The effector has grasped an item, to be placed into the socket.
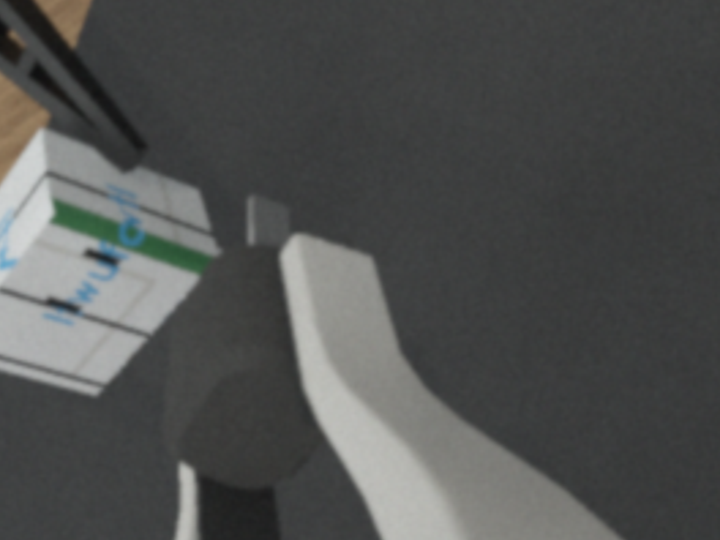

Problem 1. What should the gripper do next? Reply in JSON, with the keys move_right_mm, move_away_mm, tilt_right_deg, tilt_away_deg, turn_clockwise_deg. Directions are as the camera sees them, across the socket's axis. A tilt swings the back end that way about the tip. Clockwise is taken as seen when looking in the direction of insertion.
{"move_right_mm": -29.5, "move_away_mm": 3.9, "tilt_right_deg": 14, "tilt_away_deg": 8, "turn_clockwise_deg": 11}
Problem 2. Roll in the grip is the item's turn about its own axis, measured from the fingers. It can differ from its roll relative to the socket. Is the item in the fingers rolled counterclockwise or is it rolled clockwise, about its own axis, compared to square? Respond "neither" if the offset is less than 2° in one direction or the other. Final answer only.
neither
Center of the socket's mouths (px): (82,281)
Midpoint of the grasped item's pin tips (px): (251,229)
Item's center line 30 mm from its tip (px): (252,371)
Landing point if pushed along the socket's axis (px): (248,223)
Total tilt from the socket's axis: 15.6°
